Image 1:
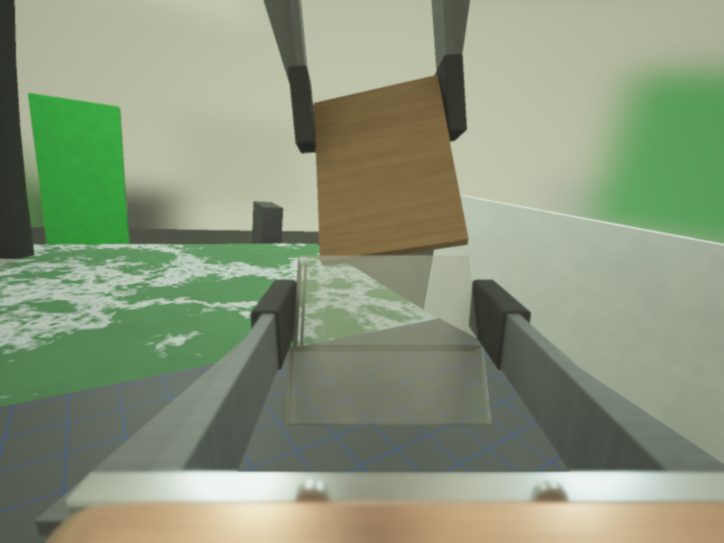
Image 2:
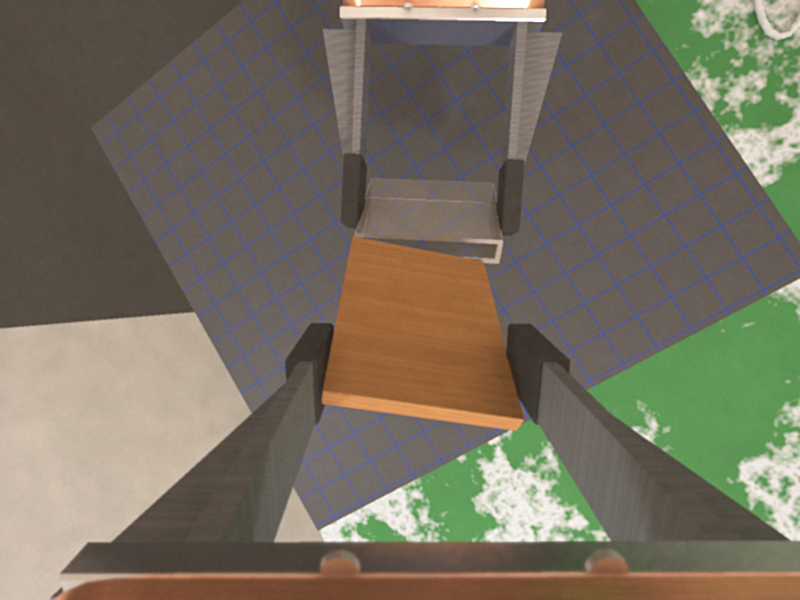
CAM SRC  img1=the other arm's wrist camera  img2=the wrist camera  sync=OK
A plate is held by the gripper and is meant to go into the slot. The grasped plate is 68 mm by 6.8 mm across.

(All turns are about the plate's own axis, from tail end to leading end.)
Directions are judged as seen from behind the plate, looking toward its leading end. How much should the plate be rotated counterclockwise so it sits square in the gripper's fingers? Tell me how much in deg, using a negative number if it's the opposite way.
+12
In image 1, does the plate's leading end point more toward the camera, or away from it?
toward
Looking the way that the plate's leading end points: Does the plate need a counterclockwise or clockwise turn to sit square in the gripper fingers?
counterclockwise
